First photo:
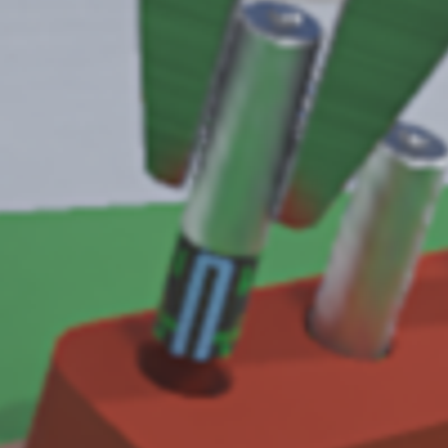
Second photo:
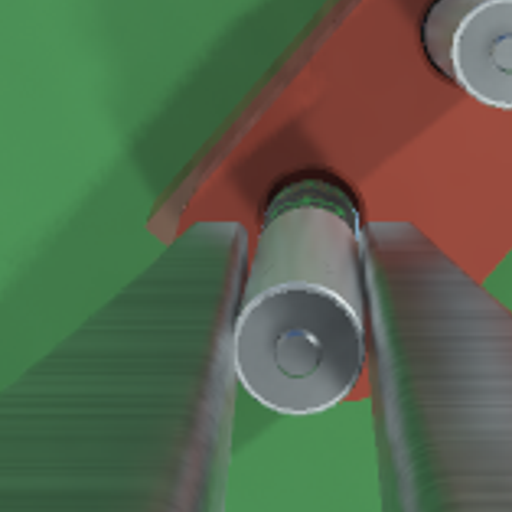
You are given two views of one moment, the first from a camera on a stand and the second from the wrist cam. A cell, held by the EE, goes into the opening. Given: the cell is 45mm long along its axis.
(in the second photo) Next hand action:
It's lined up and straight, so guide it straight in.
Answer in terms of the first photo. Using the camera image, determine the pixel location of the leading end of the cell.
[193, 337]
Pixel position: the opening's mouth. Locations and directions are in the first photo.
[184, 368]
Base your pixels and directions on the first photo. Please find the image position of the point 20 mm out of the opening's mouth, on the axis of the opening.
[227, 229]
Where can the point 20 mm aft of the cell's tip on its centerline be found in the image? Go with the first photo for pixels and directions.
[233, 196]
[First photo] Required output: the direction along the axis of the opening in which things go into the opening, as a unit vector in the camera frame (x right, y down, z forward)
[-0.27, 0.91, 0.33]
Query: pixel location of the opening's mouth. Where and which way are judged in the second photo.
[311, 218]
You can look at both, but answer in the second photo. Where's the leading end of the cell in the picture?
[311, 226]
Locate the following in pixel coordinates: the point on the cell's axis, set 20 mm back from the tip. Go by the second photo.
[306, 272]
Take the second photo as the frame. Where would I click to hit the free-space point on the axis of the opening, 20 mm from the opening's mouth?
[312, 259]
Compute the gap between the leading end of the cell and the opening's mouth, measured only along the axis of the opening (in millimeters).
4.6
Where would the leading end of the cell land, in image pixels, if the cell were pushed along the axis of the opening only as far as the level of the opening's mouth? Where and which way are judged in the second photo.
[311, 218]
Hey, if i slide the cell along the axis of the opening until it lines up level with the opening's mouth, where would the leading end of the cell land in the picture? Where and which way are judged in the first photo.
[184, 368]
